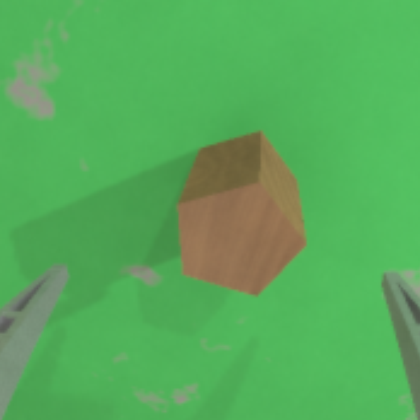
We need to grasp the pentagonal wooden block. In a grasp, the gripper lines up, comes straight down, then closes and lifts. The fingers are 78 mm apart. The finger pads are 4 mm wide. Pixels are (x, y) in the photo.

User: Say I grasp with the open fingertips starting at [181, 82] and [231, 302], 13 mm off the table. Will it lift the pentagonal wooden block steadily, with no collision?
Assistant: Yes
